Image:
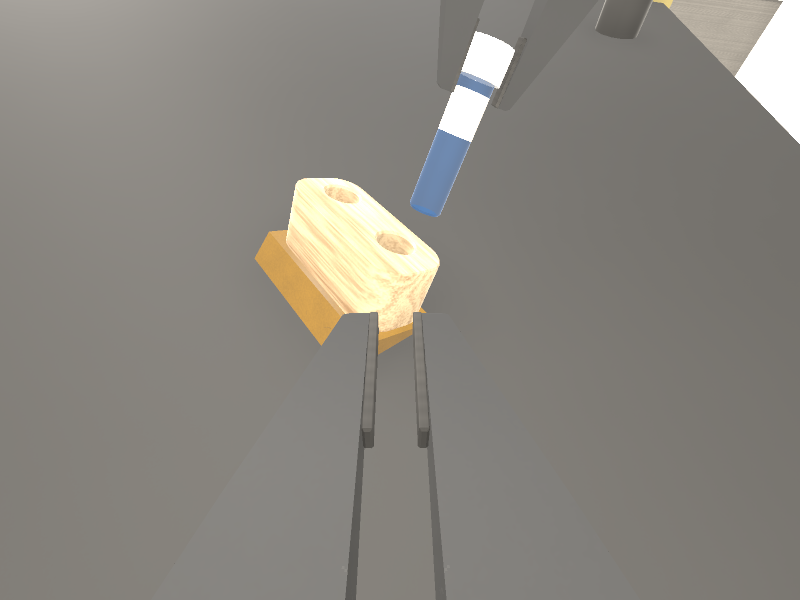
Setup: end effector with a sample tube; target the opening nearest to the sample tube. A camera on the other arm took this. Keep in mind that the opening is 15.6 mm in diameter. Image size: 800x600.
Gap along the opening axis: 12 mm
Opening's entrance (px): [396, 242]
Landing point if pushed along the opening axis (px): [414, 234]

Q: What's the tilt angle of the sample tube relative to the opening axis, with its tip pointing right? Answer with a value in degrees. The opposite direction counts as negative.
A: -1

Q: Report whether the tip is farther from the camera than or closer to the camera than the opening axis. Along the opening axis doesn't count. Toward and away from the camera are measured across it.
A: Farther

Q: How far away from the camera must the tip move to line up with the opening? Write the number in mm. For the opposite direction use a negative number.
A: -12
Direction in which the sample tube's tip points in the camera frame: [-0.35, 0.84, 0.42]
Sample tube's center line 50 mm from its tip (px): [477, 78]
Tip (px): [424, 210]

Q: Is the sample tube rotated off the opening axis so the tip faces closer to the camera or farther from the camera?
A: Closer
